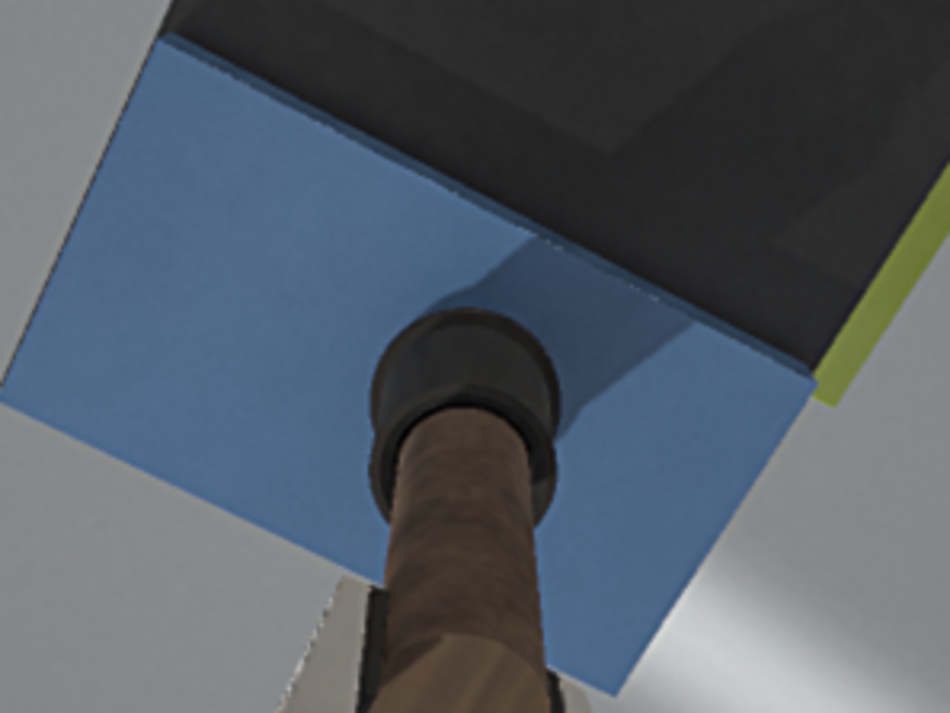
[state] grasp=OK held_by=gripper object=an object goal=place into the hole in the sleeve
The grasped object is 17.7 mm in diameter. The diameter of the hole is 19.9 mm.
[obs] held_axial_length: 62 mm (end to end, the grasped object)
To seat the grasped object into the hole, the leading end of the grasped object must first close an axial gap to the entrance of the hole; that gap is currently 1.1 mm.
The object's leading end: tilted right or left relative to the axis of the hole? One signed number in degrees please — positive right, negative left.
0
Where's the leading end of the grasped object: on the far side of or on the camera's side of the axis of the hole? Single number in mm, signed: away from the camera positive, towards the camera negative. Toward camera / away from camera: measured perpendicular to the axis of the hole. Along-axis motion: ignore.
-1.0
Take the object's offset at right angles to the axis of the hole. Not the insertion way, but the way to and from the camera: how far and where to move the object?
1.0 mm farther from the camera
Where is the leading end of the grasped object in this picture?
(463, 469)
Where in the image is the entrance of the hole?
(463, 473)
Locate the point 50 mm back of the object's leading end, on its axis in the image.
(459, 652)
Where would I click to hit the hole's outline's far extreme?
(461, 538)
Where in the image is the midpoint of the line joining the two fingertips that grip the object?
(453, 648)
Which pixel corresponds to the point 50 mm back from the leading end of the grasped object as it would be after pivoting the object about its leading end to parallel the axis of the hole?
(458, 652)
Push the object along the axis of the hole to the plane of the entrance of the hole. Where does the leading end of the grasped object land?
(463, 466)
